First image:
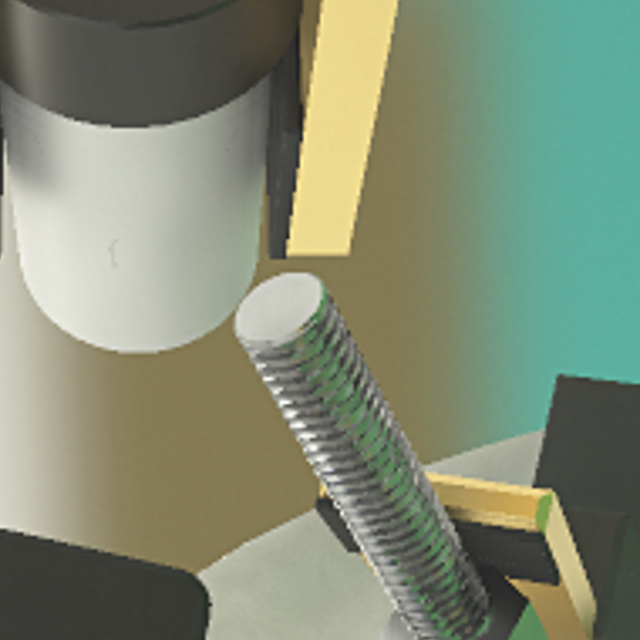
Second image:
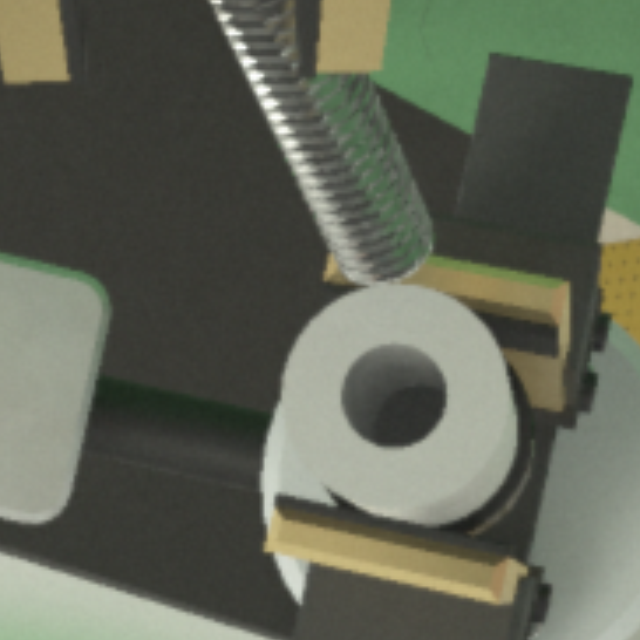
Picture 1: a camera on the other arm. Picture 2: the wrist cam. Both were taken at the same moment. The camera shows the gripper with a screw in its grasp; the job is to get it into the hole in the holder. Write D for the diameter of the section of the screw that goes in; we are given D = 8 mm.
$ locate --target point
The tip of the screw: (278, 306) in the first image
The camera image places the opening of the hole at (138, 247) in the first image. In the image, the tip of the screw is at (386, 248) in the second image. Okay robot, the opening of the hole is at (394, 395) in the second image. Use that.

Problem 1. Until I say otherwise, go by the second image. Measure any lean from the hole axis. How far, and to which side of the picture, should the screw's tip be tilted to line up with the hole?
12° to the left
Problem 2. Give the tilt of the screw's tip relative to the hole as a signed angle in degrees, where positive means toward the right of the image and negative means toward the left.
+12°
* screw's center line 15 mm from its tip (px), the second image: (326, 116)
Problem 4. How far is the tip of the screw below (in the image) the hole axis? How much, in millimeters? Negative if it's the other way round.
-11
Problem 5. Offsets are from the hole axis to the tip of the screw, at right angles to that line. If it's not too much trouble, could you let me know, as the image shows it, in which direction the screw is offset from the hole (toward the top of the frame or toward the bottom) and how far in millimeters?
Toward the top of the frame, 11 mm
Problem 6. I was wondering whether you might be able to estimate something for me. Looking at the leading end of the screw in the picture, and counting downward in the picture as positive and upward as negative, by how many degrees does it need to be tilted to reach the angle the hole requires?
-29°
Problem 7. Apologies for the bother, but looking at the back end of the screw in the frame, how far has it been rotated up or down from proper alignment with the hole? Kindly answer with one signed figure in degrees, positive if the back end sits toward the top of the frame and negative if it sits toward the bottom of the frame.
+29°
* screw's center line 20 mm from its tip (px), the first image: (370, 472)
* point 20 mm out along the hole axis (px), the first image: (141, 372)
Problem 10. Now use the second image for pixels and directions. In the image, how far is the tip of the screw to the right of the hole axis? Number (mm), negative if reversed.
0
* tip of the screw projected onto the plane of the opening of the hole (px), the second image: (391, 258)
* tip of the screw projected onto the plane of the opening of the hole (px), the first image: (281, 275)
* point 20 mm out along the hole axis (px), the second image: (370, 363)
